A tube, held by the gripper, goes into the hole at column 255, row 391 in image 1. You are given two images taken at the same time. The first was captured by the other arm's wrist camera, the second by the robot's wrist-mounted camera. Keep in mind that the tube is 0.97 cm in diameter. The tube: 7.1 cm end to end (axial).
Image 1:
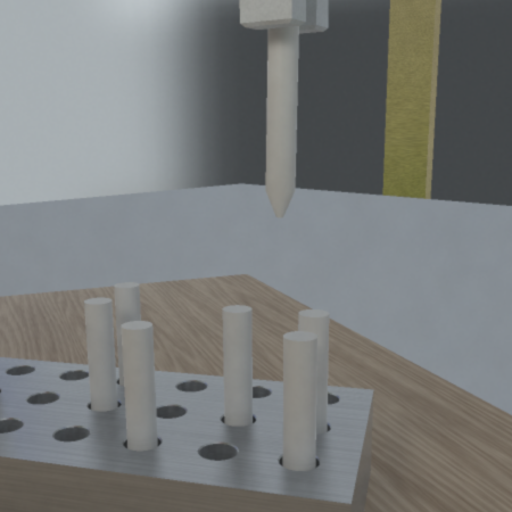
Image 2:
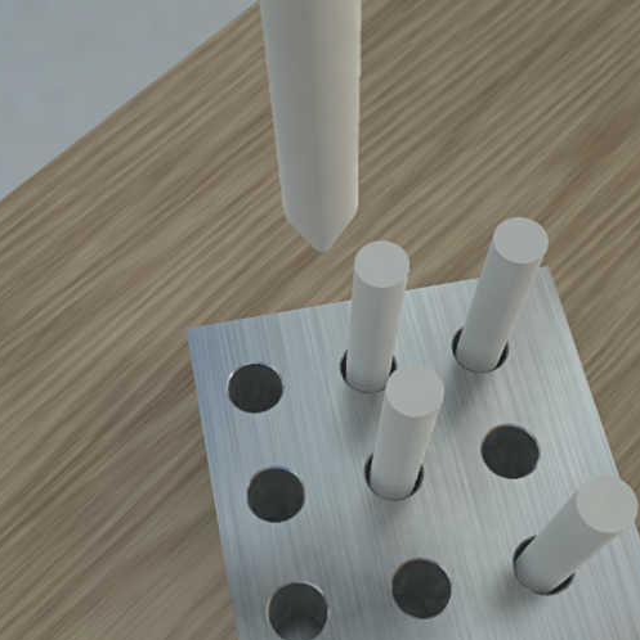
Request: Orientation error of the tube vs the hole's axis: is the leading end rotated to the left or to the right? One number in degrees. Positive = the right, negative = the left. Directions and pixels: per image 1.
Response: -1
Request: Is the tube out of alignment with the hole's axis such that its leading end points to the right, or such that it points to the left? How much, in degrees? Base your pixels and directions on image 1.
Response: Left, 1°
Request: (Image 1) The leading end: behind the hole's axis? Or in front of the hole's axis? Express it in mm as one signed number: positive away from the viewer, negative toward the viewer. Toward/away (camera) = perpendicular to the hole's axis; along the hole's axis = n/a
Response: -13.6
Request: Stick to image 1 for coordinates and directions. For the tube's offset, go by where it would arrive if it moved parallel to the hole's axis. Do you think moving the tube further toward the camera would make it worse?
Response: Yes
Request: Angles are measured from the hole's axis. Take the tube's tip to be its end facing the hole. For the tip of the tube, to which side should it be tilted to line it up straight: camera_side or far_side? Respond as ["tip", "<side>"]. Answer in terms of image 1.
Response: ["tip", "far_side"]
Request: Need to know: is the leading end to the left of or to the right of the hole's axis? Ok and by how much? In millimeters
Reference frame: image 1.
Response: Right, 8.7 mm
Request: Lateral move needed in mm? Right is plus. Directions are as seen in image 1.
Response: -8.7 mm
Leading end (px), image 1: [279, 217]
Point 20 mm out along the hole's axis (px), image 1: [255, 341]
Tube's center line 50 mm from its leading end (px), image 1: [282, 60]
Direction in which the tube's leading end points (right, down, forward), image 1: [0.00, 0.98, 0.21]
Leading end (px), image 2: [322, 244]
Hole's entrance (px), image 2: [275, 494]
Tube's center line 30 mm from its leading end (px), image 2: [313, 74]
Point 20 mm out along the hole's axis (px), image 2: [271, 458]
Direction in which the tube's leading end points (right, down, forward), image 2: [0.06, 0.33, 0.94]
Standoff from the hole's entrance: 67.5 mm
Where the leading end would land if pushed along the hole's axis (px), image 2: [318, 435]
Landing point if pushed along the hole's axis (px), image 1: [279, 406]
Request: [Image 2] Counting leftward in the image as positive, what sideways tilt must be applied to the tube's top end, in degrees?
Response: -2°
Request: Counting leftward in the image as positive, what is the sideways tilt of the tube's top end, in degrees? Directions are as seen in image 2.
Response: 2°
